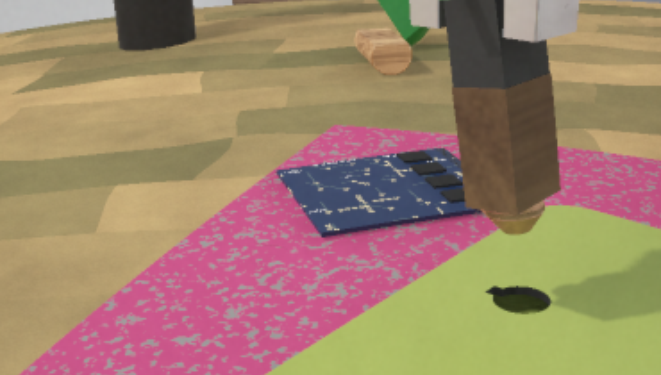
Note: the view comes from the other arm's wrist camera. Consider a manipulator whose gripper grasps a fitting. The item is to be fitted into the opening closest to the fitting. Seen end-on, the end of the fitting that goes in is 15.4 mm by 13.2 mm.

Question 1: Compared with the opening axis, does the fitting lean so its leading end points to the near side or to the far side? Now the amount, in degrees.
near side, 3 degrees

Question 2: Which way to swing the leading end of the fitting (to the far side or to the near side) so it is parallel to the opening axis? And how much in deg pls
far side, 3 degrees

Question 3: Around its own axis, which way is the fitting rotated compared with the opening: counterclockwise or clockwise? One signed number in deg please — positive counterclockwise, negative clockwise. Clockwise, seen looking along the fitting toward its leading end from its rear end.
-3

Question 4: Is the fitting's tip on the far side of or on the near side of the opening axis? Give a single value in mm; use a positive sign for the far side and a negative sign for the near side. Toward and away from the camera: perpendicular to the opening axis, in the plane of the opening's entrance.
-4.3

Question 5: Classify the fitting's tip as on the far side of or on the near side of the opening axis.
near side

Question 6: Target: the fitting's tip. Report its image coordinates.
(516, 229)

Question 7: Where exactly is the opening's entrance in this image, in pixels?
(521, 299)

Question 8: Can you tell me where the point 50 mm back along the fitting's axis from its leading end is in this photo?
(494, 7)

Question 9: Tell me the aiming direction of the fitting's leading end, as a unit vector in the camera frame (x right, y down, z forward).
[0.15, 0.85, 0.51]

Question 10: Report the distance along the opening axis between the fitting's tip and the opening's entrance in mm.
20.1 mm

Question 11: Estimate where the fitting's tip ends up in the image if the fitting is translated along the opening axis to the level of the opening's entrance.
(512, 307)

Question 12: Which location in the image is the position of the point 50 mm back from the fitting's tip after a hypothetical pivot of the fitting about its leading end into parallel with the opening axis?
(525, 8)

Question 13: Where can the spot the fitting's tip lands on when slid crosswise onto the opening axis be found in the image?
(526, 222)
